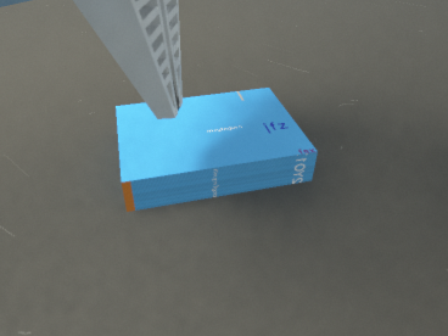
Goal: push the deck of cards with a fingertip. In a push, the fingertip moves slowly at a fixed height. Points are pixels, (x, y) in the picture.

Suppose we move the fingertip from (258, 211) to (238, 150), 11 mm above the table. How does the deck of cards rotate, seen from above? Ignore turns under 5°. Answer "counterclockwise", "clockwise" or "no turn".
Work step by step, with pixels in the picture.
In the picture, it goes mostly up.
The center of mass is at (207, 141).
The push's line passes right of the center of mass.
Pushing up, right of the center of mass, turns it counterclockwise.
Answer: counterclockwise
